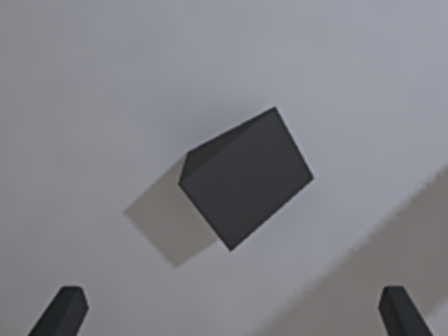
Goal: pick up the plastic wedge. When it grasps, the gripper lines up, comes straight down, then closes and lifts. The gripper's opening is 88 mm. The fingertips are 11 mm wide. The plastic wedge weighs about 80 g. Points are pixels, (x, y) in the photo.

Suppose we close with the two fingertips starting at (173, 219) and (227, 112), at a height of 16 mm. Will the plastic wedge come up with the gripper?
No.
